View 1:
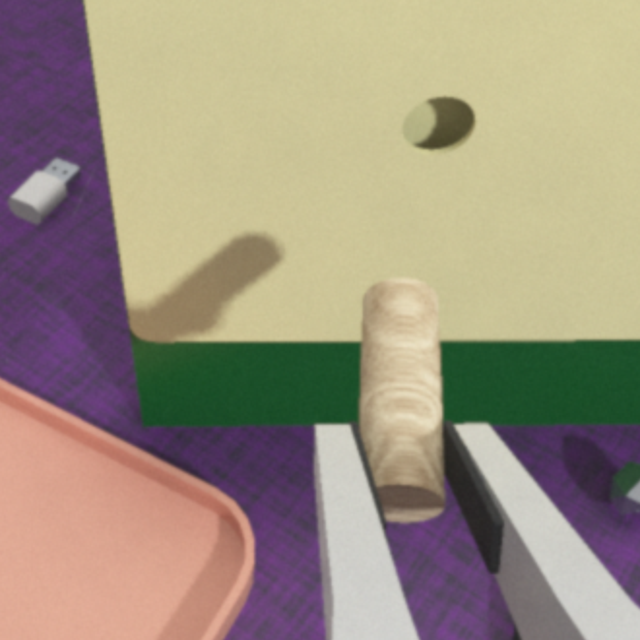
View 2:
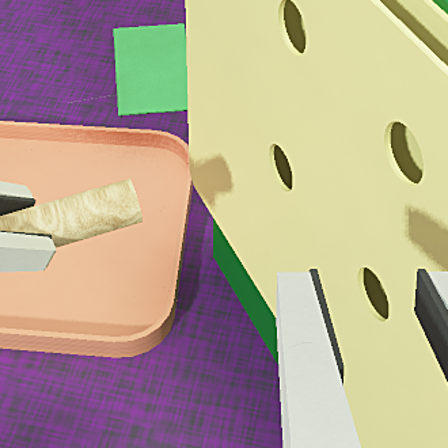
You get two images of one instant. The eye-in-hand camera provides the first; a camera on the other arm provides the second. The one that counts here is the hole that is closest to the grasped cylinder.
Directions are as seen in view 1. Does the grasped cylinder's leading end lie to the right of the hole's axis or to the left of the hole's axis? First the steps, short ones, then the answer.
Tip at (400, 301), hole at (438, 126)
Gap along the axis ≈ 42.5 mm
Pushed straight in, it lands at (376, 153)
Its miss has a component of 66.0 px left
Scale that way ≈ 4.86 px/mm
Offset = 66.0 / 4.86 = 13.6 mm
So: Left
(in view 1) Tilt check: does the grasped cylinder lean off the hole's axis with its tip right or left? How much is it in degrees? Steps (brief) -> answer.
Tip at (400, 301)
30 mm back along its center line: (400, 443)
If it were straight, that would be at (421, 437)
The difference has a component of 22.0 px left
At about 6.13 px/mm, that's 22.0 / 6.13 = 3.6 mm
Its back end leans asin(3.6 / 30) = 7° that way, so its tip points right
So: 7 degrees right
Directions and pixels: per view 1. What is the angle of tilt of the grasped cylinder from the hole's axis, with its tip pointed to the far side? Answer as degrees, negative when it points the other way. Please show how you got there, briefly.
If it were straight, the grasped cylinder would be seen about 49° from end-on
It's seen about 52° from end-on
Its back end leans 52 - 49 = 3° to the far side, so its tip points to the near side
So: -3
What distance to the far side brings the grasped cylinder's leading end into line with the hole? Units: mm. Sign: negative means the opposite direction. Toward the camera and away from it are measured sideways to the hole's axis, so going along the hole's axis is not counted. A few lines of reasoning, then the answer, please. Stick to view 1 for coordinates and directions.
View 1: tip at (400, 301), hole at (438, 126)
View 2: tip at (135, 200), hole at (280, 167)
Let g be the gap along the axis, d the offset away from view 1's camera, and s the offset to the right in view 1
s ≈ -13.6 mm
In view 1 it looks 29.1 mm out along the axis: 0.64 g + 0.77 d + 0.04 s = 29.1
In view 2 it looks 44.4 mm out along the axis: 0.93 g + 0.2 d - 0.31 s = 44.4
Solving: g = 42.5 mm, d = 3.1 mm
So: -3.1
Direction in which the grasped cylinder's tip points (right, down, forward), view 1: [0.11, -0.81, 0.58]
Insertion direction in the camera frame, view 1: [0.01, -0.77, 0.64]
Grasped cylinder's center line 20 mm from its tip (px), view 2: (71, 219)
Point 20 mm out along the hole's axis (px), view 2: (220, 188)
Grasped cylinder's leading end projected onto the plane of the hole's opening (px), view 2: (261, 158)
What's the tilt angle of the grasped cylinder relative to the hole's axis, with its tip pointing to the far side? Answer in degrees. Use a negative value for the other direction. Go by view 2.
-7
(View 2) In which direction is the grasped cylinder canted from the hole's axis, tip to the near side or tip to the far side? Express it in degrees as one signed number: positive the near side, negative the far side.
+7
